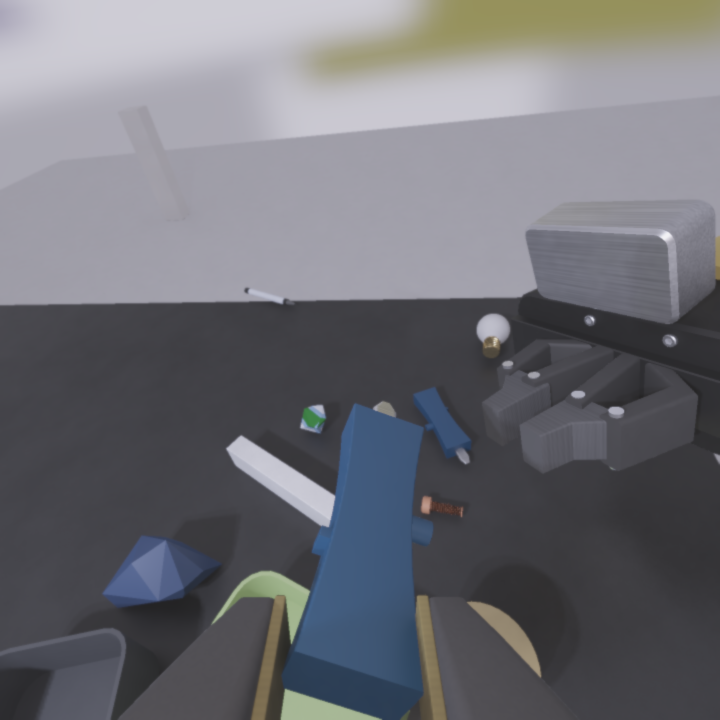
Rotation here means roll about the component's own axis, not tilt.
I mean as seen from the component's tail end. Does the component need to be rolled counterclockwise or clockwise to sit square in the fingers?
counterclockwise
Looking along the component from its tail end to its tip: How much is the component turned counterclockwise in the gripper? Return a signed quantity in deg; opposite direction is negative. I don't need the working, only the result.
-19
